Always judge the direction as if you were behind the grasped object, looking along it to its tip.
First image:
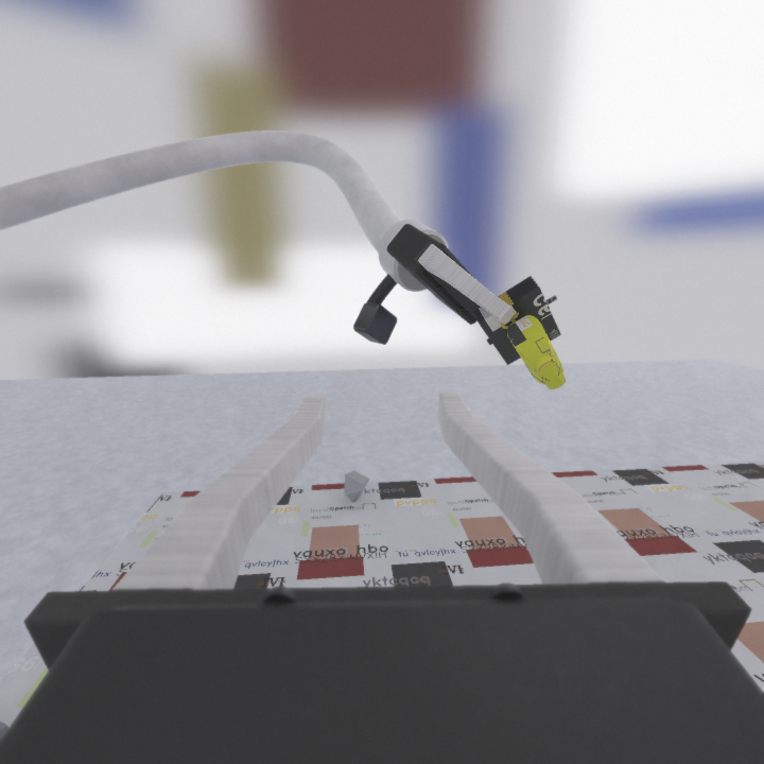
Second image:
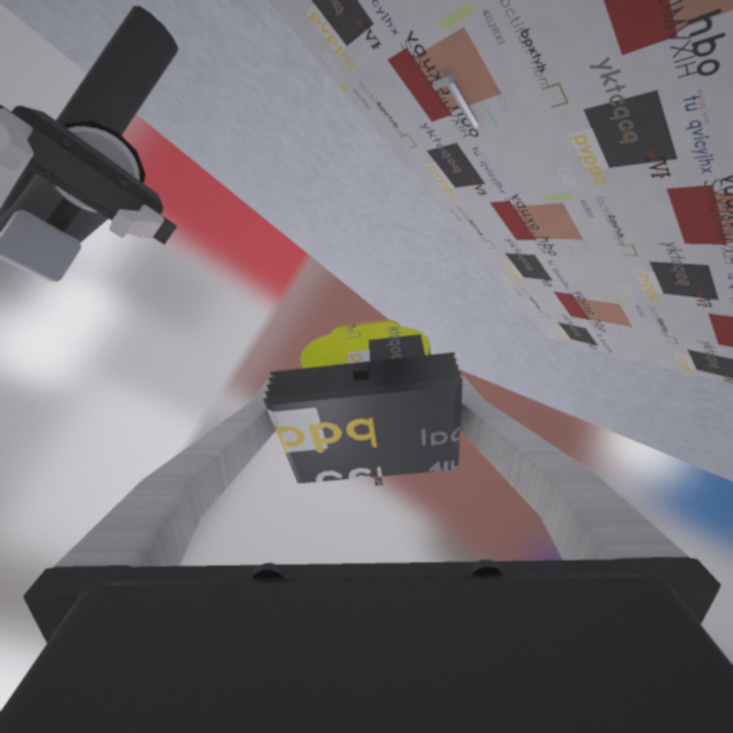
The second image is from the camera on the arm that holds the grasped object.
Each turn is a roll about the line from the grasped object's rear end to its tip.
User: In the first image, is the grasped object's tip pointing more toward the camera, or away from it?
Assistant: Toward

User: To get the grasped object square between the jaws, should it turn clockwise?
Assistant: Yes

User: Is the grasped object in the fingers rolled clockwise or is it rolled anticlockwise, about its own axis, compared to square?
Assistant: Anticlockwise
